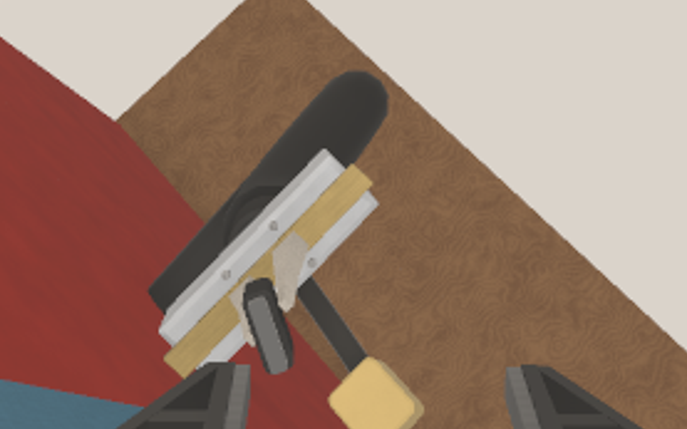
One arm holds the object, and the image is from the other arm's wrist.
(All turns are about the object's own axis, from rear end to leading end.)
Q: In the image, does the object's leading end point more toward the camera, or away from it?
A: Toward

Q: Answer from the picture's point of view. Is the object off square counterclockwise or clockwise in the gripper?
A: Clockwise

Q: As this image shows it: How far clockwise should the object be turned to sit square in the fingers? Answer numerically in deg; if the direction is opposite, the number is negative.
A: -27

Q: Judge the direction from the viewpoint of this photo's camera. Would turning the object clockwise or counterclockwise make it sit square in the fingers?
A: Counterclockwise

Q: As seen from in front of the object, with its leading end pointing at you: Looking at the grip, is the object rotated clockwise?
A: Yes
